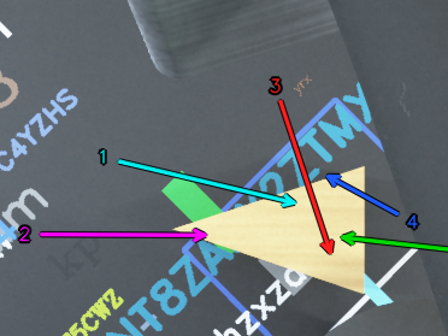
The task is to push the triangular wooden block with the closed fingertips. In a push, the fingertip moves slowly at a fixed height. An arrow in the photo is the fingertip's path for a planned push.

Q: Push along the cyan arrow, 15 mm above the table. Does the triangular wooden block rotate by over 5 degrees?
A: No.
